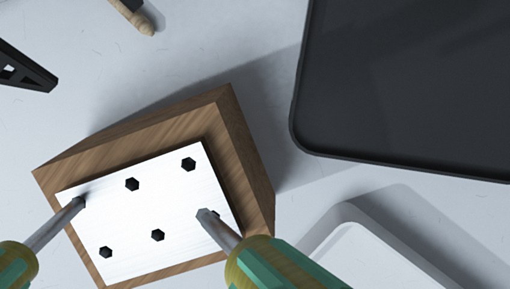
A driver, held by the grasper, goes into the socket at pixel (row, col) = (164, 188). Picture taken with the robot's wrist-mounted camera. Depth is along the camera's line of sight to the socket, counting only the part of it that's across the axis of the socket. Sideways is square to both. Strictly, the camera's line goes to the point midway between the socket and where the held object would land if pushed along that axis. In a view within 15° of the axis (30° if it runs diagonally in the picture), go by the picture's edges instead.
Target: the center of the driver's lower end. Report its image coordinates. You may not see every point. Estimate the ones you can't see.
(202, 215)

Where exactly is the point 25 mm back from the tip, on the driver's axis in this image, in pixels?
(219, 231)

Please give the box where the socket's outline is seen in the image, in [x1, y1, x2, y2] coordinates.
[181, 157, 195, 171]

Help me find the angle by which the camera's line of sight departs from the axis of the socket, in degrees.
24

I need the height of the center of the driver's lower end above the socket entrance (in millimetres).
31.6

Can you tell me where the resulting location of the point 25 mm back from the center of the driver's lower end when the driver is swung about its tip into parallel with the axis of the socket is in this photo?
(191, 245)

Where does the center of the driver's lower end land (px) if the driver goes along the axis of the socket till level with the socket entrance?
(214, 186)

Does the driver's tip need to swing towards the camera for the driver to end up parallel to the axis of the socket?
Yes

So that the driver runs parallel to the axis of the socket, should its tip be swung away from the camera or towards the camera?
Towards

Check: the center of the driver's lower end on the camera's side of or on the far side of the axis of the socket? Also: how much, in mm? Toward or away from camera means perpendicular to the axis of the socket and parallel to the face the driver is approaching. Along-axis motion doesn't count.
4.8 mm to the far side

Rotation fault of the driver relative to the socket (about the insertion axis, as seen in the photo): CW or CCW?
CW

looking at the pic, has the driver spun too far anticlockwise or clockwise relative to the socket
clockwise

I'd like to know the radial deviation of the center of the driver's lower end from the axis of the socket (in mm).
17.4
